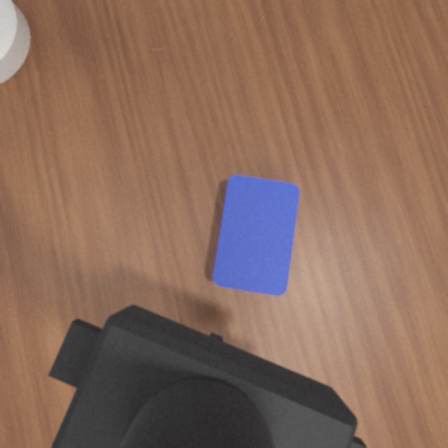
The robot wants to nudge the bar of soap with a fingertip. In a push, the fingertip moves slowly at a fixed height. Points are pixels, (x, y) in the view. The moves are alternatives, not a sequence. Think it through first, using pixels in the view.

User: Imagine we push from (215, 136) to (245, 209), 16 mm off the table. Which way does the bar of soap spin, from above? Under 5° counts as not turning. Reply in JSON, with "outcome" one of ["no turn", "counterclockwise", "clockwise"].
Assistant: Center of mass: (255, 235)
The line of the push goes through the center of mass.
That leaves almost no lever to turn it.
Answer: {"outcome": "no turn"}

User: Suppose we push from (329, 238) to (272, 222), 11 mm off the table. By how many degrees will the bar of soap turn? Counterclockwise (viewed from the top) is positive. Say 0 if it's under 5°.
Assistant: Center of mass: (255, 235)
Looking along the push, its line passes 13 mm right of the center of mass.
Pushing on the right turns it counterclockwise.
Answer: 13

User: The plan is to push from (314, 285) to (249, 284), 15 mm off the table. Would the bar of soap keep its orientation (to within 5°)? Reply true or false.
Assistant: Center of mass: (255, 235)
Looking along the push, its line passes 37 mm left of the center of mass.
Pushing on the left turns it clockwise.
Answer: false

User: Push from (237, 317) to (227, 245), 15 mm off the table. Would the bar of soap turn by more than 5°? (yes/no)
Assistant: Center of mass: (255, 235)
Looking along the push, its line passes 22 mm left of the center of mass.
Pushing on the left turns it clockwise.
Answer: yes

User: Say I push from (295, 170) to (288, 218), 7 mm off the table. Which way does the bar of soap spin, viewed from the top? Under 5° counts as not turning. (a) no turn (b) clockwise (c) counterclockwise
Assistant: Center of mass: (255, 235)
Looking along the push, its line passes 25 mm left of the center of mass.
Pushing on the left turns it clockwise.
Answer: b

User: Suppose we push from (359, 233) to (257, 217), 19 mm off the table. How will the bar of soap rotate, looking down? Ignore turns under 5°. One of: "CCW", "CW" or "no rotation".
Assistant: Center of mass: (255, 235)
Looking along the push, its line passes 13 mm right of the center of mass.
Pushing on the right turns it counterclockwise.
Answer: CCW

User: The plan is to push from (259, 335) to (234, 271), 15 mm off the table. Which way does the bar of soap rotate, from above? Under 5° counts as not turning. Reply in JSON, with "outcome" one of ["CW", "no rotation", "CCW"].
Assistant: Center of mass: (255, 235)
Looking along the push, its line passes 25 mm left of the center of mass.
Pushing on the left turns it clockwise.
Answer: {"outcome": "CW"}

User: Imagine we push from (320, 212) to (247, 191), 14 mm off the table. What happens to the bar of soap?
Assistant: Center of mass: (255, 235)
Looking along the push, its line passes 31 mm right of the center of mass.
Pushing on the right turns it counterclockwise.
Answer: It slides, and turns counterclockwise by about 40° (seen from above).
